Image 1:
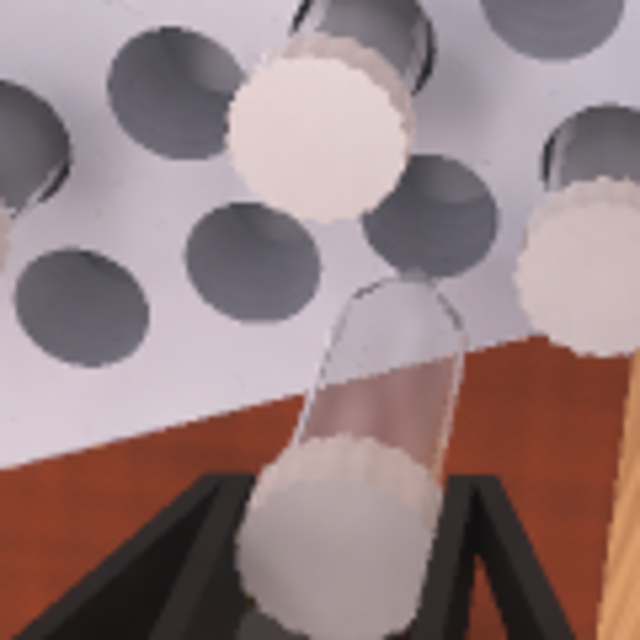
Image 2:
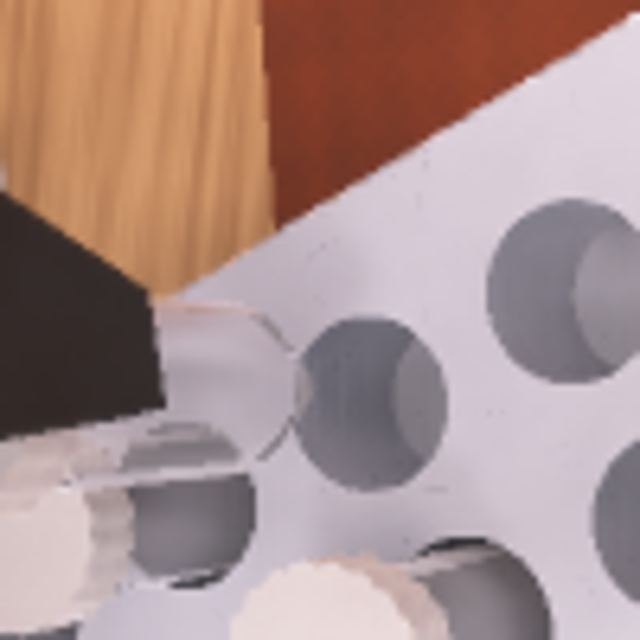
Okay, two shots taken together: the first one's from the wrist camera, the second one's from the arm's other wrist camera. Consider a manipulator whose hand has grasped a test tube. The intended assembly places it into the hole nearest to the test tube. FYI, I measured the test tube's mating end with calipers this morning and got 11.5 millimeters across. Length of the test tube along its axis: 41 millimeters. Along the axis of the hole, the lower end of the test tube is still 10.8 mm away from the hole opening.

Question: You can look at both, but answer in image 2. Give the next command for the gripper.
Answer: Move the test tube 1.6 mm down in the image. Then push it straight in.
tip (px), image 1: x=415, y=283
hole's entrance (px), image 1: x=429, y=217
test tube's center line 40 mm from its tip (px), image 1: x=341, y=551
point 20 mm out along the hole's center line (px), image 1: x=400, y=316
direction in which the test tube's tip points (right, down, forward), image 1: [0.00, -0.46, 0.89]
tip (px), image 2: x=296, y=387
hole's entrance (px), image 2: x=367, y=404
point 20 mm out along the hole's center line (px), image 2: x=233, y=414
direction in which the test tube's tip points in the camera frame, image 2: [0.46, -0.01, 0.89]
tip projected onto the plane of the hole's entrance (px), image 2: x=365, y=383
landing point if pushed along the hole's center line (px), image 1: x=429, y=232
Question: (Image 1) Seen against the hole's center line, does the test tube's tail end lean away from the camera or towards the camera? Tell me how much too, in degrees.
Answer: away, 1 degree
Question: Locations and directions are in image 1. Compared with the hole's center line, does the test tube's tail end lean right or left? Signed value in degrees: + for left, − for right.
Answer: 0
